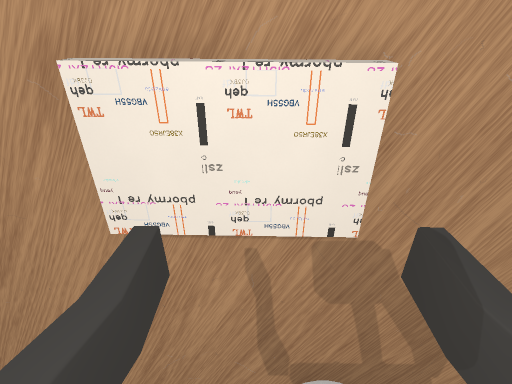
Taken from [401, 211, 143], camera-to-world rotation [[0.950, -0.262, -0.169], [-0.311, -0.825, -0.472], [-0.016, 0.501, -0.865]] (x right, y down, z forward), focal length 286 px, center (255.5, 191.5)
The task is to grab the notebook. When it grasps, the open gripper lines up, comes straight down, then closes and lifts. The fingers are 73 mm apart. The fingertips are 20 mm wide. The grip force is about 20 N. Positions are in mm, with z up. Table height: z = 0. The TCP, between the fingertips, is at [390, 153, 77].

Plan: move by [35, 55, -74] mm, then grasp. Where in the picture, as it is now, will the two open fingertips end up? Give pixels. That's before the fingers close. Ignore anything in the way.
[231, 14] and [409, 12]

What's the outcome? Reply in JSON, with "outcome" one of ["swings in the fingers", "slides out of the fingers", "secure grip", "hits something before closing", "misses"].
{"outcome": "misses"}

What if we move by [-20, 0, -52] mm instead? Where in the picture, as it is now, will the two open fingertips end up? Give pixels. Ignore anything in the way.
[159, 186] and [314, 186]

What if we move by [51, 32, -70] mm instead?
[283, 61] and [454, 60]
